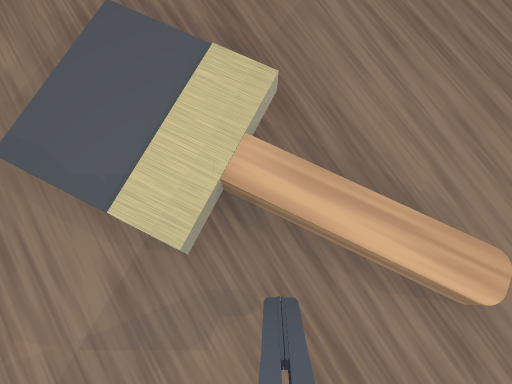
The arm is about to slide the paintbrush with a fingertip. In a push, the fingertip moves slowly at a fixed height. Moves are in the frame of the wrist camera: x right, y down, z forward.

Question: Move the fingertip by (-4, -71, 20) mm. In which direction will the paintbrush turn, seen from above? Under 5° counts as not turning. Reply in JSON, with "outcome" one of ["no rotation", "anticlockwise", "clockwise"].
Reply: {"outcome": "anticlockwise"}

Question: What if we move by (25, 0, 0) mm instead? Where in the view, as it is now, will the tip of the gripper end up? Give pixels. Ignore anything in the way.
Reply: (361, 302)

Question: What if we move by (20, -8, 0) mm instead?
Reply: (345, 276)

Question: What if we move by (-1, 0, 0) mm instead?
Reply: (278, 302)

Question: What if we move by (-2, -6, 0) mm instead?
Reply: (273, 284)
